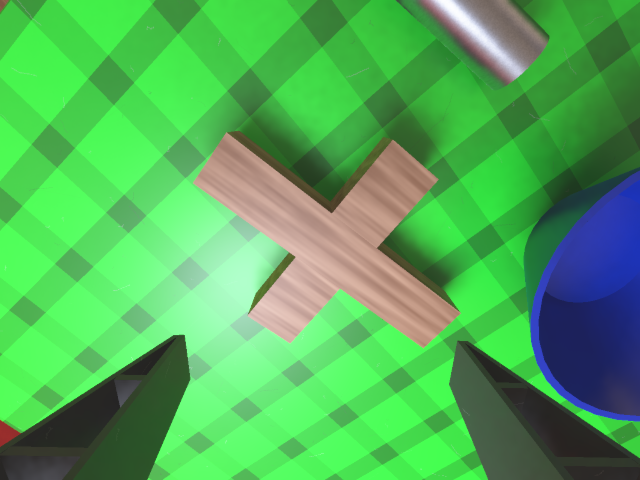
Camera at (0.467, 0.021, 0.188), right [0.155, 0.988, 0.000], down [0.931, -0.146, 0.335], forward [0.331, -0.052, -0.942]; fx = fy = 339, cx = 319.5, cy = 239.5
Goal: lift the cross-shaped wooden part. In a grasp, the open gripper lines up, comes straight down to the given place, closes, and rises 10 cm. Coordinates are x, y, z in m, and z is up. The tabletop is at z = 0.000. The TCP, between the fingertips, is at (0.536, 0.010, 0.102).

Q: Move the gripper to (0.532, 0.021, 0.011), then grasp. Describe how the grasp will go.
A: It's held firmly, and lifts cleanly.
